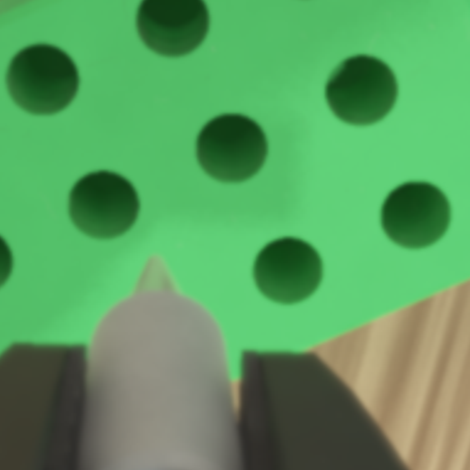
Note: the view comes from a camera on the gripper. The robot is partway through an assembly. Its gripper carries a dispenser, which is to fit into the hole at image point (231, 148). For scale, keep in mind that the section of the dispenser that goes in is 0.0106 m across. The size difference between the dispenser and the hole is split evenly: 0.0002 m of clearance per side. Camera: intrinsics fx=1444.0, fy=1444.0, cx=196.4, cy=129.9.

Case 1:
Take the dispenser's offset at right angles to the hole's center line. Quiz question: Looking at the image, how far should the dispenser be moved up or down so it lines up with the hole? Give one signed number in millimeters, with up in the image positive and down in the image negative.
+4.6 mm
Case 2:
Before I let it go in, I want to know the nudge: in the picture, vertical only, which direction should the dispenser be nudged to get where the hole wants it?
Up
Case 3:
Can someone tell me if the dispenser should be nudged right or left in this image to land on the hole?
It should be nudged right.
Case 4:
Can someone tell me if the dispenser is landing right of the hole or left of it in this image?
It's landing left of it.
